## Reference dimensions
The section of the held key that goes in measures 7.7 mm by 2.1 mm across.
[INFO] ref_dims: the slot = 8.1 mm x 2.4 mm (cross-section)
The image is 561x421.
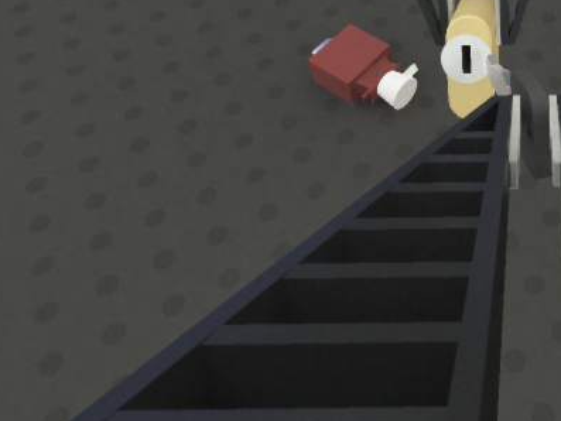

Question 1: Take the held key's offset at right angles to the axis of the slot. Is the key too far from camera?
No
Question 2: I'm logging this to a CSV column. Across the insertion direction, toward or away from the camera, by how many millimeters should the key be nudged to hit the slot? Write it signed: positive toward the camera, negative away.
-4.3
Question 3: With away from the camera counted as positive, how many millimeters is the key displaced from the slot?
-4.3 mm
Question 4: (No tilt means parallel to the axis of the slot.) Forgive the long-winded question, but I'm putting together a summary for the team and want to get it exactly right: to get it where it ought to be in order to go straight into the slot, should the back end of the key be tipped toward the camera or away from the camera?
Away
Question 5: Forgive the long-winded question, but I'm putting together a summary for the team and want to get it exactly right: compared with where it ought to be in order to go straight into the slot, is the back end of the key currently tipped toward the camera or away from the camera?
Toward
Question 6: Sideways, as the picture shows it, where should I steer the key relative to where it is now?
Further left
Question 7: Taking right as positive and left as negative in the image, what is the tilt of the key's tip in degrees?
-14°
